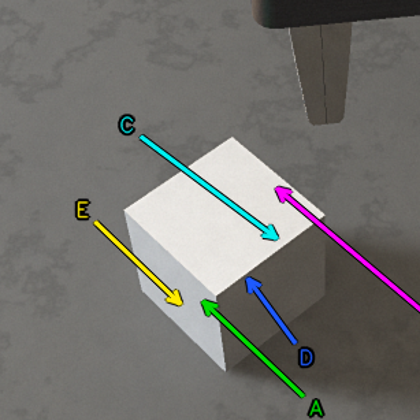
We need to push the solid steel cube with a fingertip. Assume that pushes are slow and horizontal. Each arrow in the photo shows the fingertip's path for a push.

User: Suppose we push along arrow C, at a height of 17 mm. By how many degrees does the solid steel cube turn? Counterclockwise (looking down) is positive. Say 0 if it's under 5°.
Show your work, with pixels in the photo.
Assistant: The push goes from [141, 137] to [275, 237].
In the photo, it goes mostly right.
The center of mass is at [229, 254]. Projected to the push's height, it's at [230, 265].
The push's line passes above the center of mass.
Pushing right, above the center of mass, turns it clockwise.
Answer: -38
